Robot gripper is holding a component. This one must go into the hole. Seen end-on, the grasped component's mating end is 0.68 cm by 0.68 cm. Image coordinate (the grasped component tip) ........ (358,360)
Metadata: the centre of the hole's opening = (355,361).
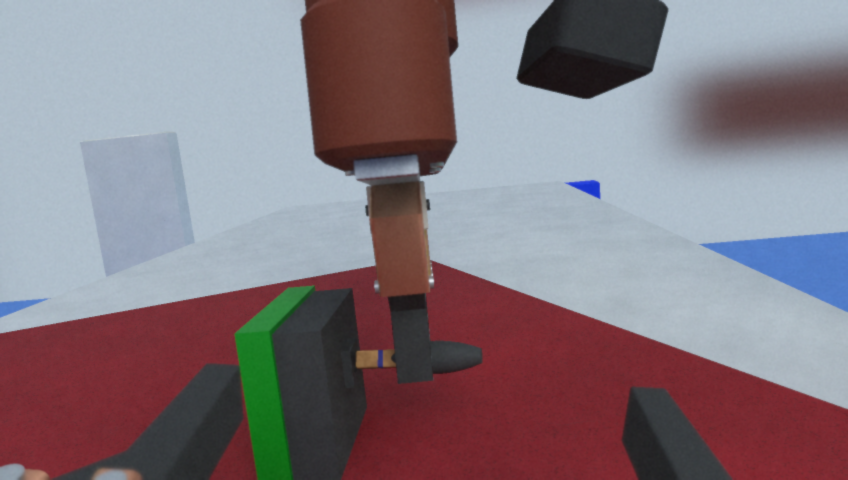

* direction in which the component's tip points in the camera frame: [-0.98, 0.08, 0.20]
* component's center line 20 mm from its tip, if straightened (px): (407,356)
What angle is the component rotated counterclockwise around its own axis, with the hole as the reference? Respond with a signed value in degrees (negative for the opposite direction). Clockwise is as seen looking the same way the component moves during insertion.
-27
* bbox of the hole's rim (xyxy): [352, 349, 358, 374]
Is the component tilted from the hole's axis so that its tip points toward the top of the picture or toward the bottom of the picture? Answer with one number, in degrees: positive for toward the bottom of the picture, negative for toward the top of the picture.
-2
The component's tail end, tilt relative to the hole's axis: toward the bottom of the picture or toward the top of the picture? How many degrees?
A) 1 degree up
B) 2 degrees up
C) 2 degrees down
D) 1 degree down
C
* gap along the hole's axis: 2.2 mm
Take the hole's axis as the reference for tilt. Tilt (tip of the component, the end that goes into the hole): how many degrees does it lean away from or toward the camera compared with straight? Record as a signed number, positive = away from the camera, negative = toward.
7°
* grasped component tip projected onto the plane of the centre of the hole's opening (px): (353,360)
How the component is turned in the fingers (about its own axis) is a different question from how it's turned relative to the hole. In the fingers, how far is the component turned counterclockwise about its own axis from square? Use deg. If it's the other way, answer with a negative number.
-21
